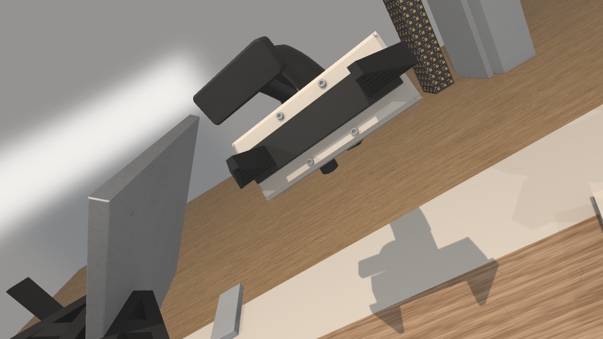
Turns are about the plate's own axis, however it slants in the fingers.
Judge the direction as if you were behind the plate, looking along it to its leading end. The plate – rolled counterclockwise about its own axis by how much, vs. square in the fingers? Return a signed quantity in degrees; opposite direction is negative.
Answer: -14
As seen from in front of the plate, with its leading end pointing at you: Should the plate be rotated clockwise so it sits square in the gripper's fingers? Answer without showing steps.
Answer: yes
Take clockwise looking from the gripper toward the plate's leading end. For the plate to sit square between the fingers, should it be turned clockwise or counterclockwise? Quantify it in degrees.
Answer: counterclockwise, 14°
